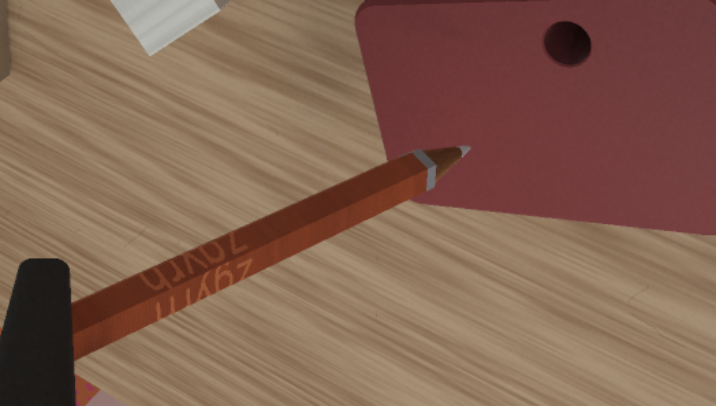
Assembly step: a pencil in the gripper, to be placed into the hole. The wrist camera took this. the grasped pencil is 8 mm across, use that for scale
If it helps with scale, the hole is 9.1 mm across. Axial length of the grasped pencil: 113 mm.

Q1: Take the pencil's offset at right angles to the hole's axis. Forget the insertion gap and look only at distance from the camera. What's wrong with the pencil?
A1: Too far from the camera.

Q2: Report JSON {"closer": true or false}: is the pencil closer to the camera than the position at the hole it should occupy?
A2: {"closer": false}

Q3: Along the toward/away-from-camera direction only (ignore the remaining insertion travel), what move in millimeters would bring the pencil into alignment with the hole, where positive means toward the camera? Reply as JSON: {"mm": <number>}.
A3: {"mm": 3}

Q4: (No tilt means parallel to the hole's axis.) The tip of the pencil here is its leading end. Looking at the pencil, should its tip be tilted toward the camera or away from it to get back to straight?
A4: toward

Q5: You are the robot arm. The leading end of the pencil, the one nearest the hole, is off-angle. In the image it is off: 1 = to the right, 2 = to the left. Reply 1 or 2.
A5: 1

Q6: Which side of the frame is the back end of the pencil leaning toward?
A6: Left

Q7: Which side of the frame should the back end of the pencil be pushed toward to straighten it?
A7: Right

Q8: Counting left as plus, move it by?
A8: -1 mm
